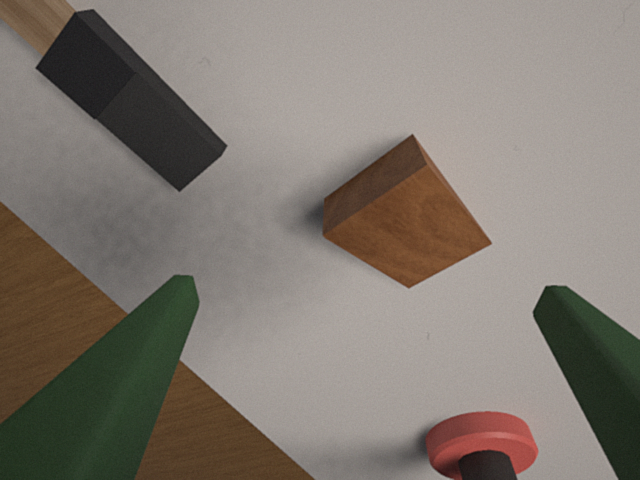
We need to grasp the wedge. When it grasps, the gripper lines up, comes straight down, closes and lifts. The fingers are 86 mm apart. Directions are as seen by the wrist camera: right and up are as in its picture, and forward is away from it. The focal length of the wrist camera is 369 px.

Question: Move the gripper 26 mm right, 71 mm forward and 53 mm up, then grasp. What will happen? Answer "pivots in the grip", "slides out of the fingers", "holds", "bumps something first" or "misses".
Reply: slides out of the fingers
